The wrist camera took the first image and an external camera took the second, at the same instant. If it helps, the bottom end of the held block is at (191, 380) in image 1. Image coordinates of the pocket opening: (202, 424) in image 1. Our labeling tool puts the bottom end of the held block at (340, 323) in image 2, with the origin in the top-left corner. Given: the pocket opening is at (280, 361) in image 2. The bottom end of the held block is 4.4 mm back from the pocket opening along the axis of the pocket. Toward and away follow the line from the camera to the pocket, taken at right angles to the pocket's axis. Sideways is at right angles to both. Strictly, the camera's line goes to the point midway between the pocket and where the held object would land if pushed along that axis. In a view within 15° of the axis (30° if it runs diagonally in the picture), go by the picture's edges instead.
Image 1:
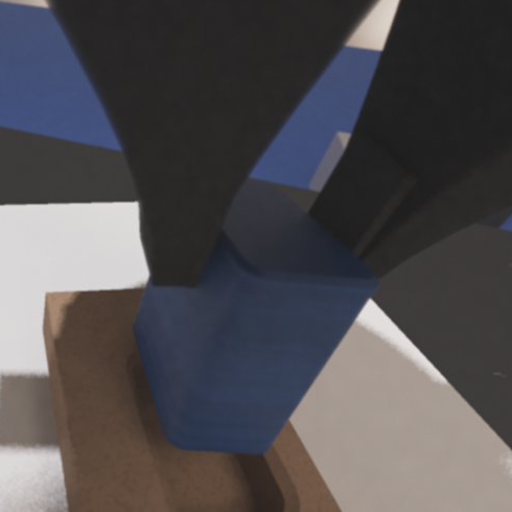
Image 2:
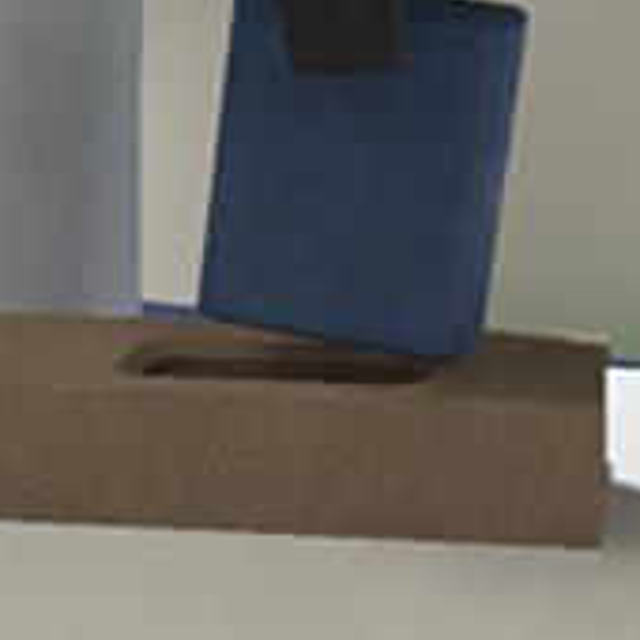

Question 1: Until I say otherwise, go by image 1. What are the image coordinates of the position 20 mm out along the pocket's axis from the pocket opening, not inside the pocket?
(238, 364)
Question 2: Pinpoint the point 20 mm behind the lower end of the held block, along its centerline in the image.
(225, 304)
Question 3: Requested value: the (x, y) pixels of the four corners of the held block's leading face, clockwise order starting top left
(133, 325), (206, 331), (267, 453), (169, 448)
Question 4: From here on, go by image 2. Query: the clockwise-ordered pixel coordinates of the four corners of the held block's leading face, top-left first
(197, 317), (235, 284), (479, 328), (453, 365)
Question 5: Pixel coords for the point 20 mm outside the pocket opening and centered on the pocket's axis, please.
(282, 185)
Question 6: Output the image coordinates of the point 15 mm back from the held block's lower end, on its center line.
(357, 194)
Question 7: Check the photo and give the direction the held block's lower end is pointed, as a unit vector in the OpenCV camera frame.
[-0.12, 0.98, 0.19]
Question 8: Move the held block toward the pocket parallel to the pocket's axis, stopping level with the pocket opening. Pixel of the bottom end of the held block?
(340, 361)
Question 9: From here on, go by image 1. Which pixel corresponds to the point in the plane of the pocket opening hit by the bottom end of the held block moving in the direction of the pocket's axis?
(185, 392)
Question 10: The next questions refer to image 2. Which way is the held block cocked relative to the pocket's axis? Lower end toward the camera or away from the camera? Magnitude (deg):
5° away
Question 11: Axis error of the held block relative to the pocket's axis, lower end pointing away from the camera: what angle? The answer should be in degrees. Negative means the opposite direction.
+5
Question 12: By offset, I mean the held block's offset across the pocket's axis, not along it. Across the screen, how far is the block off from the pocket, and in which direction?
6.7 mm to the right
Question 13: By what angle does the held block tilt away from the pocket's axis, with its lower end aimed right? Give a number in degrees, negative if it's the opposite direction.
-7
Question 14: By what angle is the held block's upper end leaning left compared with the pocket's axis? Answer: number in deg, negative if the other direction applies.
-7
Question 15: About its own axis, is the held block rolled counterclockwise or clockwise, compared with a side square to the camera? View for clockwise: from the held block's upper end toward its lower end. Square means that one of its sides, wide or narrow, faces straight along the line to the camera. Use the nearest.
Clockwise
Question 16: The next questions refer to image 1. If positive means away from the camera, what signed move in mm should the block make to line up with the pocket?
-4.1 mm
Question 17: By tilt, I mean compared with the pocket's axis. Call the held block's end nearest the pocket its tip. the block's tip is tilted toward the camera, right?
yes
